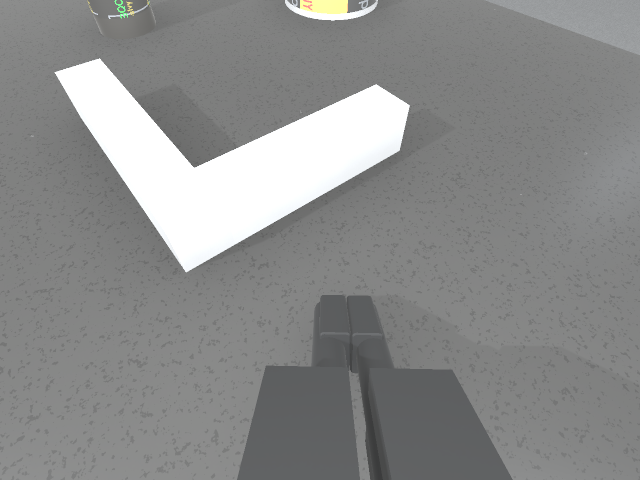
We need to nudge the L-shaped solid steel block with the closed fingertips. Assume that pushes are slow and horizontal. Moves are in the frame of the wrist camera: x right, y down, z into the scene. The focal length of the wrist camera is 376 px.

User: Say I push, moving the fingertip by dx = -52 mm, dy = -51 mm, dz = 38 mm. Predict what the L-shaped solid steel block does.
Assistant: It slides along with almost no turn.
